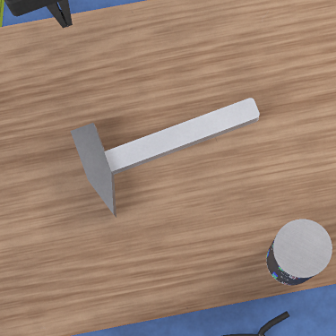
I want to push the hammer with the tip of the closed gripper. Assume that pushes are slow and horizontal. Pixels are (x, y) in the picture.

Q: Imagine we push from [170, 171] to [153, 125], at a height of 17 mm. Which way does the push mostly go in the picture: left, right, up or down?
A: up

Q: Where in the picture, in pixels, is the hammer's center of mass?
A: [104, 161]

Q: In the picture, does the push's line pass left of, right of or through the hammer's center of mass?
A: Right of it

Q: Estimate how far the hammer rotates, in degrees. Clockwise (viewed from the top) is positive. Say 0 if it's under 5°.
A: -28
